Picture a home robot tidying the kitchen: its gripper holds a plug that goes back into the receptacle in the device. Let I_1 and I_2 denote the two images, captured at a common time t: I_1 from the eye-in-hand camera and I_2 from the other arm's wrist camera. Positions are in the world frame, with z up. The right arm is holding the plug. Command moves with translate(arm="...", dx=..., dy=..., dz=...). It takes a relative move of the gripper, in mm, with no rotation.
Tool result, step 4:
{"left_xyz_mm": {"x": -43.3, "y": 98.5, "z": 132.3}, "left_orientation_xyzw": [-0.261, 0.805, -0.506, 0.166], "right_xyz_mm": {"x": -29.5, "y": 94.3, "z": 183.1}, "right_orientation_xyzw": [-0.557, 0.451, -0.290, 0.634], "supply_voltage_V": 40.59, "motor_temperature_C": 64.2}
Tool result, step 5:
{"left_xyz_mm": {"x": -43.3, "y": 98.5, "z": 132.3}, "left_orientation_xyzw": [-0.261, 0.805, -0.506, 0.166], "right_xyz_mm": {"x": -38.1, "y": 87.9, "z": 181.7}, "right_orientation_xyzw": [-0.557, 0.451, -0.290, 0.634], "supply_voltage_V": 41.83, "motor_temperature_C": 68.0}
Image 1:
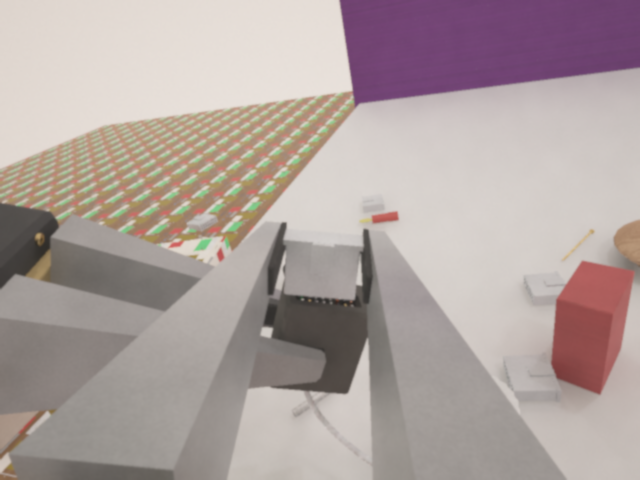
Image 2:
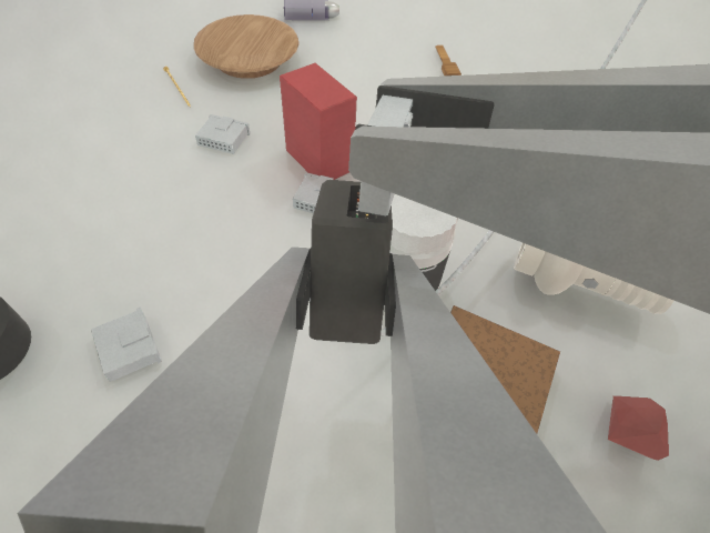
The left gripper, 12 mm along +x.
translate(arm="left", dx=12.0, dy=0.0, dz=0.0)

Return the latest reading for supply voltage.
41.83 V
